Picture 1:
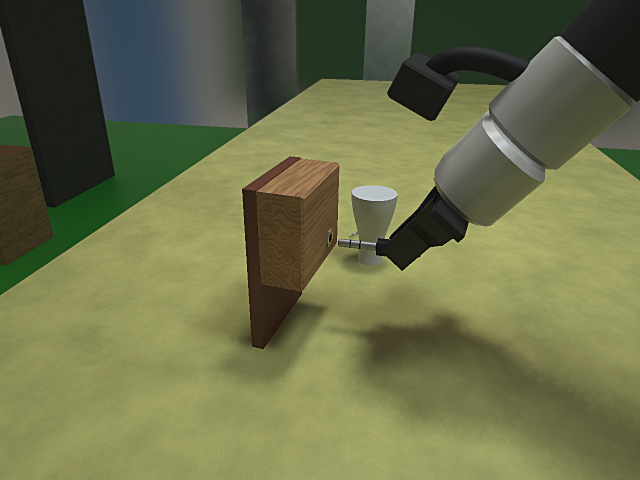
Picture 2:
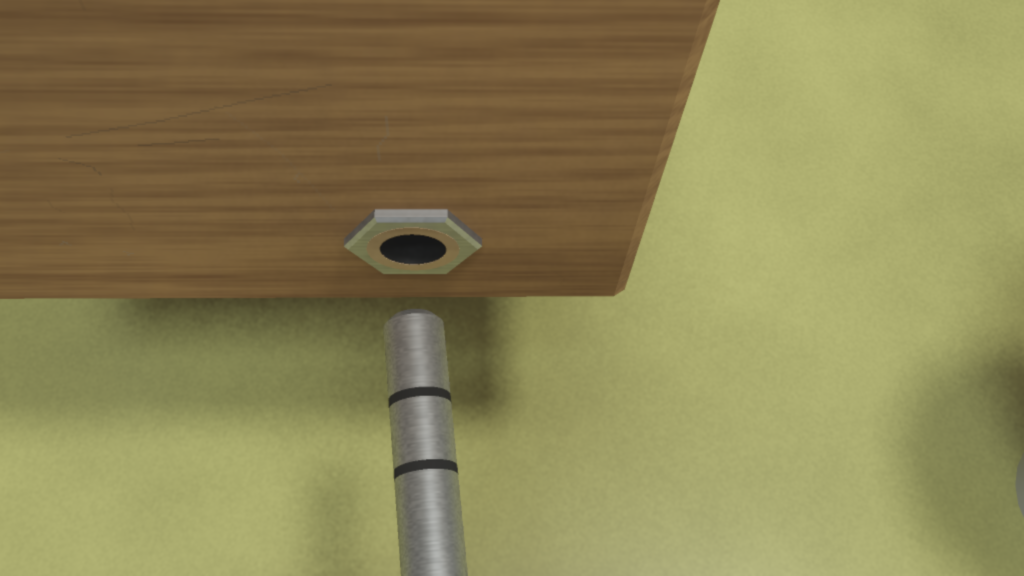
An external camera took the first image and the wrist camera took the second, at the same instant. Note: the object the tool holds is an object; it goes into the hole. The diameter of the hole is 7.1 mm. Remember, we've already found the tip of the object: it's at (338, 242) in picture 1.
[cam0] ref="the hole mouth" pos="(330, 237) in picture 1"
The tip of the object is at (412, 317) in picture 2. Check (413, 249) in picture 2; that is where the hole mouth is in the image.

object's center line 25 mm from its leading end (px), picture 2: (432, 554)
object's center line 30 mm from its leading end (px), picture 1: (377, 246)
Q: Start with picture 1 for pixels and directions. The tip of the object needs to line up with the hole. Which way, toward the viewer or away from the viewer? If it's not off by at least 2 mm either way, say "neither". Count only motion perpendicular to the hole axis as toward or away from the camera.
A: neither
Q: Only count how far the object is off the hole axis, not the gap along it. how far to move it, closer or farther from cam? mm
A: closer, 1 mm
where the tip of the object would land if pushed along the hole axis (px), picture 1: (330, 241)
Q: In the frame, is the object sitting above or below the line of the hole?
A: Below
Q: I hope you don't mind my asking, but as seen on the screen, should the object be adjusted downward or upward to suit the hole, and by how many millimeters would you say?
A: Upward, 3 mm
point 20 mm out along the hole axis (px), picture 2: (410, 430)
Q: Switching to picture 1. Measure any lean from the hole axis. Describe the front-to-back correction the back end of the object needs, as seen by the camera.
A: Leaning toward the camera
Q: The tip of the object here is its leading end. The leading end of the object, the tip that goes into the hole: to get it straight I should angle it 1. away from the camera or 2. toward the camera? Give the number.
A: 1
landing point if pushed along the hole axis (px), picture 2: (413, 261)
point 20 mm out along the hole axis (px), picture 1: (355, 241)
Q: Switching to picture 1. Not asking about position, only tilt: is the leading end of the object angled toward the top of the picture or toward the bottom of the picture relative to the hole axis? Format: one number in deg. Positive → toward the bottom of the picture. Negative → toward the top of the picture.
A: 3
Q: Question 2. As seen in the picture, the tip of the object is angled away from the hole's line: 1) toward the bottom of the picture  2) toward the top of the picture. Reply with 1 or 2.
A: 1
